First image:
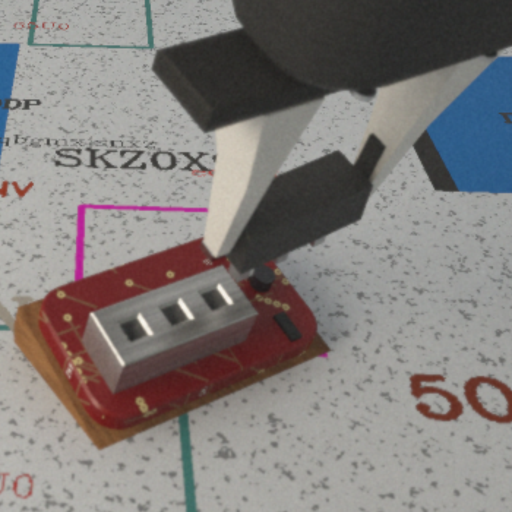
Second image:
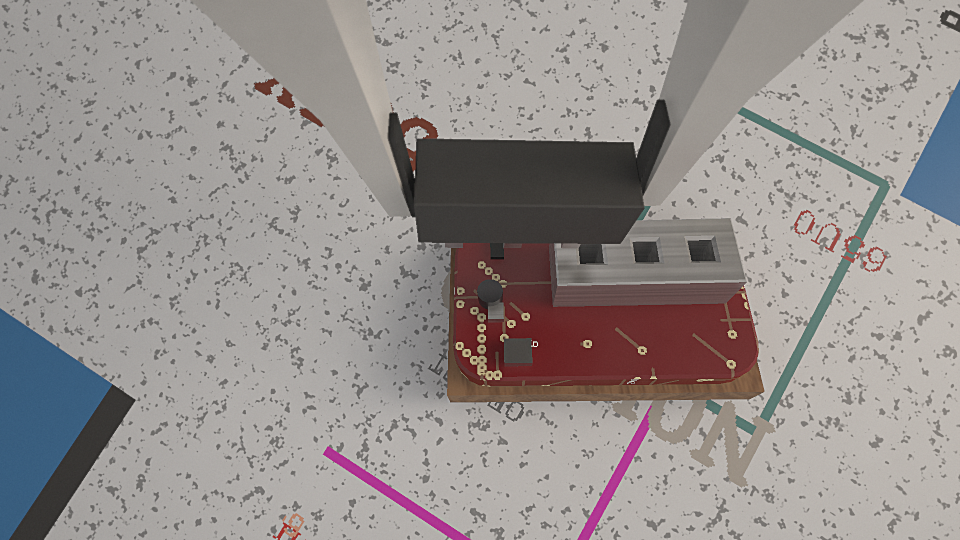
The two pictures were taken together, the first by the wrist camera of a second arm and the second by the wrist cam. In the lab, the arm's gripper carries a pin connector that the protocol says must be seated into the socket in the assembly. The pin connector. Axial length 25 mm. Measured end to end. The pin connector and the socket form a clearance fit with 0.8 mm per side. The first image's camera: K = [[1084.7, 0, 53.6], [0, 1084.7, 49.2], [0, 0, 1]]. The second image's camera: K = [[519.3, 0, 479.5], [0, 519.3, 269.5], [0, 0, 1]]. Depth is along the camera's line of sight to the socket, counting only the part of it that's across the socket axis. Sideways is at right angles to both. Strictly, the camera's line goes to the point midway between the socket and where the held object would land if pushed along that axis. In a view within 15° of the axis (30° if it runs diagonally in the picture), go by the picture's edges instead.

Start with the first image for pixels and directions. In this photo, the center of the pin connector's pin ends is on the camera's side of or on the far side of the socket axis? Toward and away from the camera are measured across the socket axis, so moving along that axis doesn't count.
Far side
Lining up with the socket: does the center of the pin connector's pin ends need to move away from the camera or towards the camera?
Towards
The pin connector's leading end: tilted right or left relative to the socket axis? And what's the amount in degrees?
5° right
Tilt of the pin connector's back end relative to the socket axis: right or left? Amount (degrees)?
5° left
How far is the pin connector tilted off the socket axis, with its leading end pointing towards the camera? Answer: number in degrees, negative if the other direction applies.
-3
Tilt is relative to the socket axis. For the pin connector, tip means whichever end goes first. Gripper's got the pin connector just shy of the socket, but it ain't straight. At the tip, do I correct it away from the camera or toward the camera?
Toward
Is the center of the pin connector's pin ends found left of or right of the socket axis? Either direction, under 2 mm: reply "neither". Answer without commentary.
Right
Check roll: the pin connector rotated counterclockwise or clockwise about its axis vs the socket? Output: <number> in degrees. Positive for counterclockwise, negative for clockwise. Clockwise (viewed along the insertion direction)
+1
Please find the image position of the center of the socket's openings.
[175, 312]
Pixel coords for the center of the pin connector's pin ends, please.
[276, 256]
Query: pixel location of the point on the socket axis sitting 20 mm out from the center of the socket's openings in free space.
[195, 261]
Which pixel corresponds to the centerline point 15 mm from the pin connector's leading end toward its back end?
[288, 218]
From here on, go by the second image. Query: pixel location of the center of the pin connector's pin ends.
[511, 240]
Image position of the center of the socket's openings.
[646, 250]
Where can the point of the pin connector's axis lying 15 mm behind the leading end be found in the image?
[521, 202]
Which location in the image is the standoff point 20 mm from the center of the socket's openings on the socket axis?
[672, 198]
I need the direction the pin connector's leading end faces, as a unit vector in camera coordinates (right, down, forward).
[-0.05, 0.40, 0.92]
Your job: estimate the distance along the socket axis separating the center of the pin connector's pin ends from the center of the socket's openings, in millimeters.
7.3
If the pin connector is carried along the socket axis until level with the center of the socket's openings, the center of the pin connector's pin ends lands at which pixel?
[511, 256]
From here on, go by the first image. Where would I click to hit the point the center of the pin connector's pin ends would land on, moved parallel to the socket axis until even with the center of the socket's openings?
[268, 274]
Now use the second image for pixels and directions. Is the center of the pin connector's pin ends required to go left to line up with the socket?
No
